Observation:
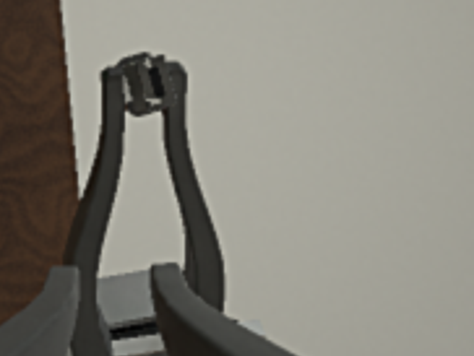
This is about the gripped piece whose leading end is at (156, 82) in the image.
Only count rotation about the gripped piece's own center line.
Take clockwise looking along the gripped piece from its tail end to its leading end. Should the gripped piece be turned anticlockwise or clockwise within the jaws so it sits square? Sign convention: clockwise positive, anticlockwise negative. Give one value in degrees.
-11
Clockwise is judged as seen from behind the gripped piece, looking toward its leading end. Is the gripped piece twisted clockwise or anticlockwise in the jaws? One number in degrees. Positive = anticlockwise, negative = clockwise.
-11
